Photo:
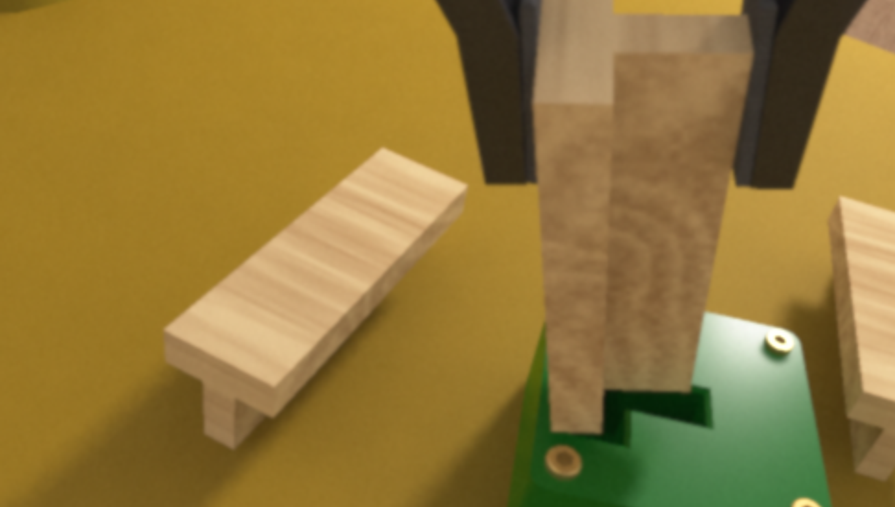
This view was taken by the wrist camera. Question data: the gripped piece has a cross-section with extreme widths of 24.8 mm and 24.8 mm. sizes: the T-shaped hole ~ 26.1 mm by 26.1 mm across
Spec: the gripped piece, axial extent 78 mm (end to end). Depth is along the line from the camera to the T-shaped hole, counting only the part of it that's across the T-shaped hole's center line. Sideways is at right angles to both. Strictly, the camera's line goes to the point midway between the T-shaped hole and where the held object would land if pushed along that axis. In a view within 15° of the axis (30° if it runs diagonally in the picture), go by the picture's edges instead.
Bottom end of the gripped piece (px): (621, 372)
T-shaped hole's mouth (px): (642, 392)
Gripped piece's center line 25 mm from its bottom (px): (626, 293)
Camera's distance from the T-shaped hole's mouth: 17.5 cm
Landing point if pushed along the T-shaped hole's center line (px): (611, 396)
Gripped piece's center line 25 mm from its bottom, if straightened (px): (660, 272)
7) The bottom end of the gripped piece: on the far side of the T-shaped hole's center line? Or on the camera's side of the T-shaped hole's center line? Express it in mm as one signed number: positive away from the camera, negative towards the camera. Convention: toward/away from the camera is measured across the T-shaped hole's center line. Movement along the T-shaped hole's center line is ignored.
-4.2
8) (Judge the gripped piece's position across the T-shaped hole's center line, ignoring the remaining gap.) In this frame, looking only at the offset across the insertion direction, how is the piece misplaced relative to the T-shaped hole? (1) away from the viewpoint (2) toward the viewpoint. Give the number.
2
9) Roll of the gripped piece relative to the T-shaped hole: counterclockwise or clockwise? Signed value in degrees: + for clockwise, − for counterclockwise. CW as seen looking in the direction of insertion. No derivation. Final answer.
-4
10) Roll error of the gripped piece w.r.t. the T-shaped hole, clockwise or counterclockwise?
Counterclockwise
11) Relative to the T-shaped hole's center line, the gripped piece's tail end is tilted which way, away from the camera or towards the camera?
Towards
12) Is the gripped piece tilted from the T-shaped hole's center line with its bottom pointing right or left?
Right
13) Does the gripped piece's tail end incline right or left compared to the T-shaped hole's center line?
Left
